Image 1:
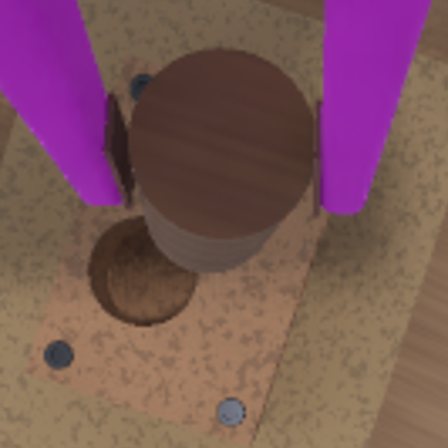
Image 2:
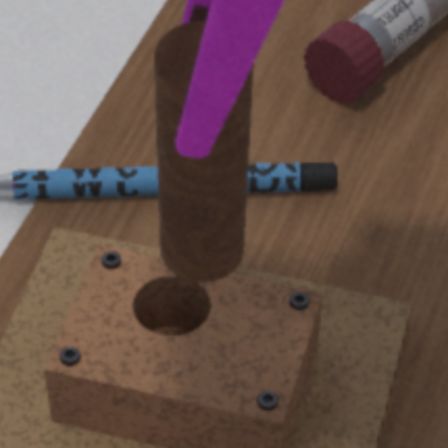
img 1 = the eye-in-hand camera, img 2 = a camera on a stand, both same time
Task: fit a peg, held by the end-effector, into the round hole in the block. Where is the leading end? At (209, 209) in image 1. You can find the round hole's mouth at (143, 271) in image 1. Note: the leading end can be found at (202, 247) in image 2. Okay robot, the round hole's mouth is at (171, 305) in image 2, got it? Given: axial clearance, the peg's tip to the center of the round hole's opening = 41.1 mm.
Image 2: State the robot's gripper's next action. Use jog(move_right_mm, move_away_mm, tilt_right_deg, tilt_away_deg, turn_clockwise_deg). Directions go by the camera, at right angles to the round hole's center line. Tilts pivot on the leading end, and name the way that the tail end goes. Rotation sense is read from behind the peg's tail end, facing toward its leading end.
jog(-8.1, 16.4, 0, 6, 0)
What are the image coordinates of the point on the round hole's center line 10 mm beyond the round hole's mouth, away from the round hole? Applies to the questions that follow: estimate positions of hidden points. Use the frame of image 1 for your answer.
(135, 268)
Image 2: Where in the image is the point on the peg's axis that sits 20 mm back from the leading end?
(202, 197)
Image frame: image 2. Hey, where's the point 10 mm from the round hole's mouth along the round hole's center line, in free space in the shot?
(171, 281)
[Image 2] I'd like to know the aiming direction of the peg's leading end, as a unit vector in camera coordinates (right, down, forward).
[-0.05, 0.49, 0.87]
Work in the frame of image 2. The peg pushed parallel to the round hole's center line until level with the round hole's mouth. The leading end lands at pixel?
(202, 351)
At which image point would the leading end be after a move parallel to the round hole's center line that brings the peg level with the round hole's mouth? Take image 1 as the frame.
(227, 232)
